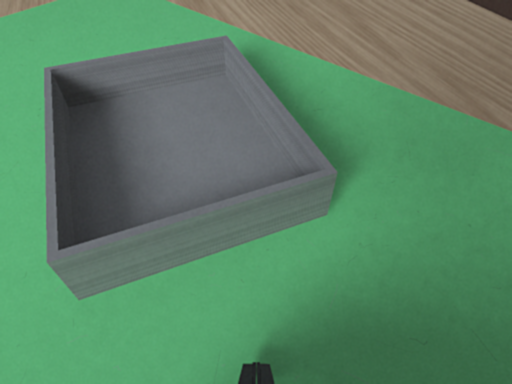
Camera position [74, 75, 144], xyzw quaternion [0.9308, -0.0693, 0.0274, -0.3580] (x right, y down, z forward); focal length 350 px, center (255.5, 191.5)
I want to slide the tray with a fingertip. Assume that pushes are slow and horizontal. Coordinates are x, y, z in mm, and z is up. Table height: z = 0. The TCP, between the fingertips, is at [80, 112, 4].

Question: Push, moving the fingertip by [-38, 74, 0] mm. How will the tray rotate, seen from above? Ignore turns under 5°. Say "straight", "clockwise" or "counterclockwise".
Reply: clockwise

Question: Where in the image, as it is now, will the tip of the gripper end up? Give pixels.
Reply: [158, 223]

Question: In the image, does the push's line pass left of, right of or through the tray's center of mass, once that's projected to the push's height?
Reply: Left of it
